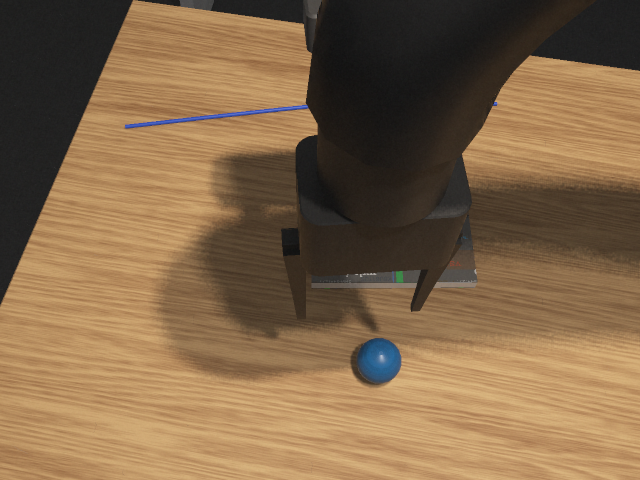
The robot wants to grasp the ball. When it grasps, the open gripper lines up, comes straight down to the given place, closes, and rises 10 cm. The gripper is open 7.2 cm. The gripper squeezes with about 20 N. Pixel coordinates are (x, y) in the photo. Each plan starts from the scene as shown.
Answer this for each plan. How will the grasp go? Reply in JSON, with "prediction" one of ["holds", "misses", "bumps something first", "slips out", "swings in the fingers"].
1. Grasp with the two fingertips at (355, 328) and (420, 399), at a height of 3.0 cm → {"prediction": "slips out"}
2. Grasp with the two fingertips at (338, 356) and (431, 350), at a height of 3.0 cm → {"prediction": "slips out"}
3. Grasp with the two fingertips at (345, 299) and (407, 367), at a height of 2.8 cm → {"prediction": "slips out"}
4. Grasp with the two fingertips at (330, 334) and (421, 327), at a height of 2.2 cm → {"prediction": "misses"}
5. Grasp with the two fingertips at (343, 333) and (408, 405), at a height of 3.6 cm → {"prediction": "misses"}
